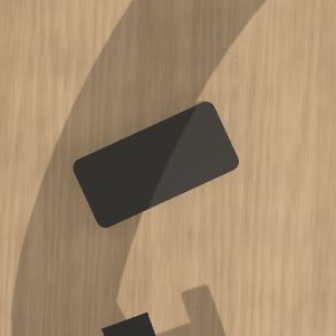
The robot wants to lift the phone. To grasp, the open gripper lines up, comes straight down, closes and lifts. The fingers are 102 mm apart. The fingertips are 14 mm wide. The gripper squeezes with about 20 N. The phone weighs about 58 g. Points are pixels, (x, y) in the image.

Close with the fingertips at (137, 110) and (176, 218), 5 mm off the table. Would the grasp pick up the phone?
Yes.
